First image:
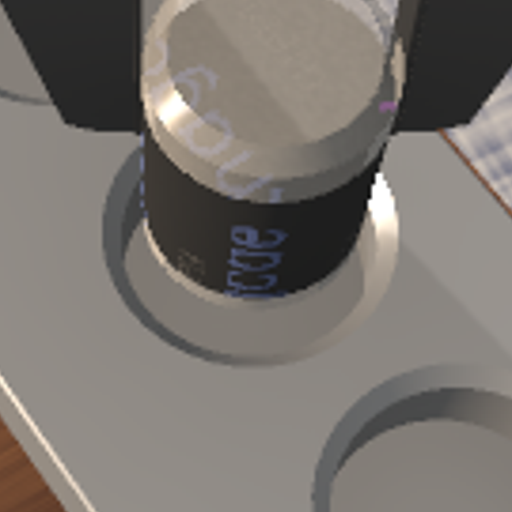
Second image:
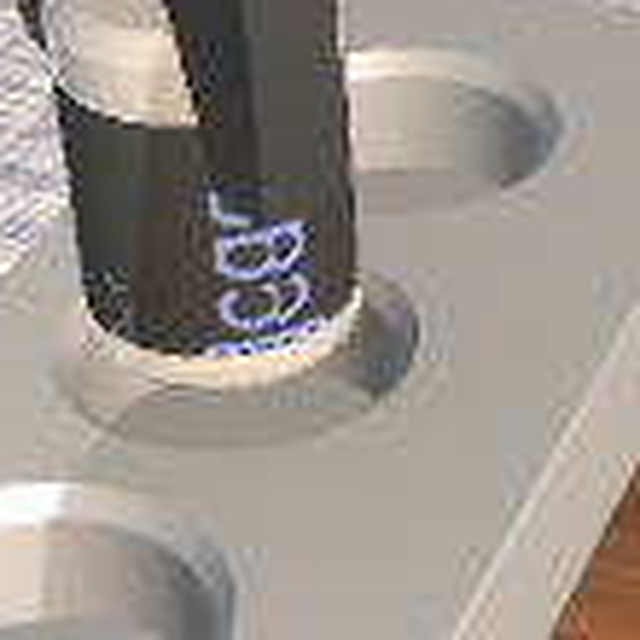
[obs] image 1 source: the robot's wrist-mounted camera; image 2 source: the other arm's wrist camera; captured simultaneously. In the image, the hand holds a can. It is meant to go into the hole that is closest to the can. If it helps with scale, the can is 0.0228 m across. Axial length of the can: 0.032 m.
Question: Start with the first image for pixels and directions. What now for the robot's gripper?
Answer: It's lined up and straight, so guide it straight in.
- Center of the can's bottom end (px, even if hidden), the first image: (251, 218)
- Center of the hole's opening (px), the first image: (249, 230)
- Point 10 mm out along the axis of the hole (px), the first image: (256, 186)
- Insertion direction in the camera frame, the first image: [0.00, 0.35, 0.94]
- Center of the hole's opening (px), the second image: (234, 339)
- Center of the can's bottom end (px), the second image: (226, 326)
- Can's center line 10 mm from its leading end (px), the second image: (216, 224)
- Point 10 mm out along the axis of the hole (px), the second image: (224, 239)
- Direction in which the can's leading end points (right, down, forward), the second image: [0.04, 0.76, 0.65]
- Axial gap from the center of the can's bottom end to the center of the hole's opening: 1.6 mm
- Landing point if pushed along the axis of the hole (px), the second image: (228, 341)
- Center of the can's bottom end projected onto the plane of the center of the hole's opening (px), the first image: (250, 225)
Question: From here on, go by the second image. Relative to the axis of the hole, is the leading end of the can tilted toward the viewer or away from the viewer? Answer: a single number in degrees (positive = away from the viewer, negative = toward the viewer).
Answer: 0.0
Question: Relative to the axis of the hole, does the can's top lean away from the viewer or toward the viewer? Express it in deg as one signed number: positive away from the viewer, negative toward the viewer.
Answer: 0.0
